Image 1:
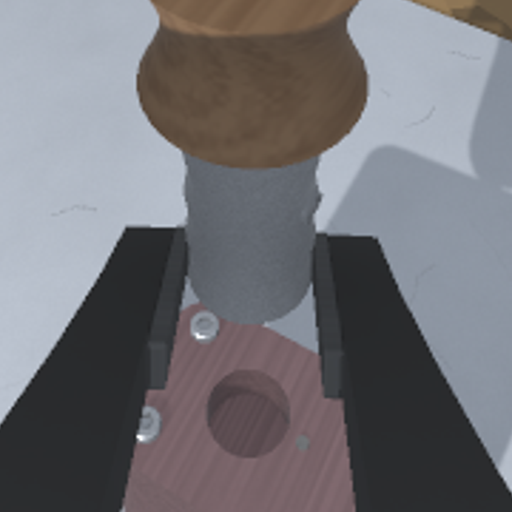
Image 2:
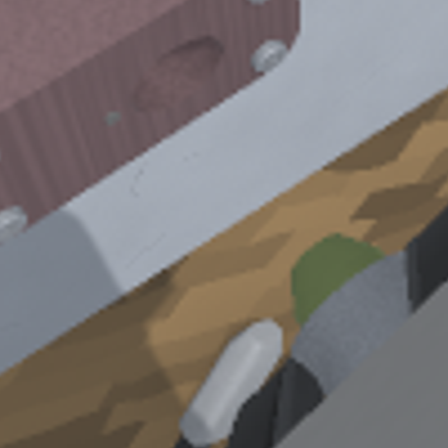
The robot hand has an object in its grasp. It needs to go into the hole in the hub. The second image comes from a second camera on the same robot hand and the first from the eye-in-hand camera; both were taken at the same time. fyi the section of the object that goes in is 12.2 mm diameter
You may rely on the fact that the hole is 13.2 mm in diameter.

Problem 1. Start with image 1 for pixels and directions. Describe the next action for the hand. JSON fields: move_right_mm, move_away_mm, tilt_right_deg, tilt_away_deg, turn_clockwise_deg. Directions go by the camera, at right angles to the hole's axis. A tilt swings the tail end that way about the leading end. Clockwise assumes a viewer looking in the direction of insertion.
{"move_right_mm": 0.0, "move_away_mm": 0.0, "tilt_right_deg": 0, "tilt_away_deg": 0, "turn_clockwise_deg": 0}
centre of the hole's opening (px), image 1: (248, 411)
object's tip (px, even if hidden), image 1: (249, 296)
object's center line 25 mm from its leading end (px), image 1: (251, 173)
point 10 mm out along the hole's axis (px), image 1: (248, 374)
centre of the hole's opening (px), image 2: (178, 75)
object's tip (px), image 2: (316, 255)
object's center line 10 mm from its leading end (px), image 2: (369, 324)
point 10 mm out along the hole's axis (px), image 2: (223, 134)
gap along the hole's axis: 29.1 mm
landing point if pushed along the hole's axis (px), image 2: (178, 75)
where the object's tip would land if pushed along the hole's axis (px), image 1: (248, 411)
